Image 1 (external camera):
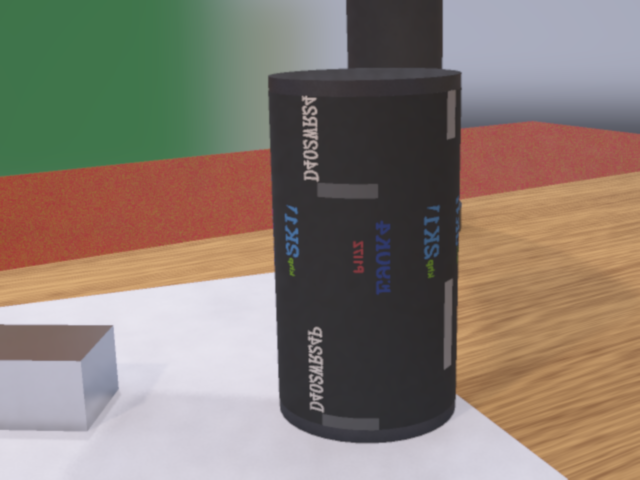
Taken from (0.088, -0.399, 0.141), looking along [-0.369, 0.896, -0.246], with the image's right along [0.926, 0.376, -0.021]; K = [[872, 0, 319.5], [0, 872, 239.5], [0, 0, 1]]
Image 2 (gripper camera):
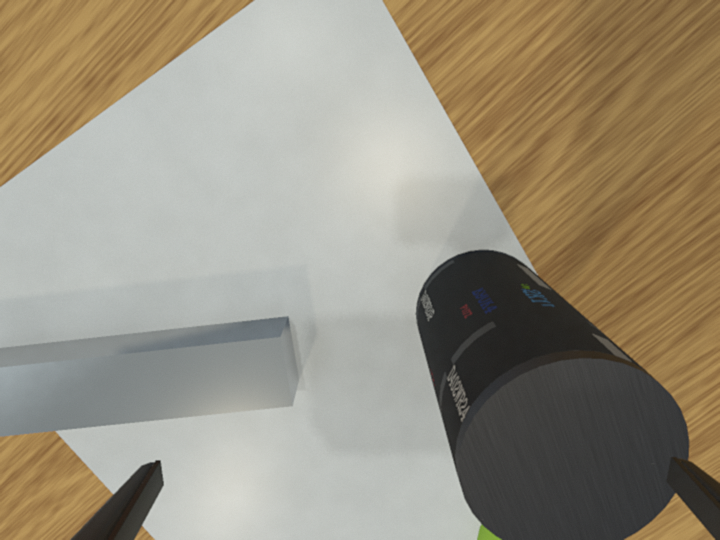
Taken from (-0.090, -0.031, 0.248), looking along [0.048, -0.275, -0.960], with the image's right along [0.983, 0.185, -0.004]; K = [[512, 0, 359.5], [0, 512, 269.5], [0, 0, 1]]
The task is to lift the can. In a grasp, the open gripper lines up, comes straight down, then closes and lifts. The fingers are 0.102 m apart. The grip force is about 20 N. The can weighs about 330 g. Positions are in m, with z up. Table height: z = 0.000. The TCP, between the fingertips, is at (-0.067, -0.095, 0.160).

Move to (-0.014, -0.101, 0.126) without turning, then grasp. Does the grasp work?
No.

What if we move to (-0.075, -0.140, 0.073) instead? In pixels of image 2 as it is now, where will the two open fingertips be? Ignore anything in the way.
(215, 415) and (477, 413)
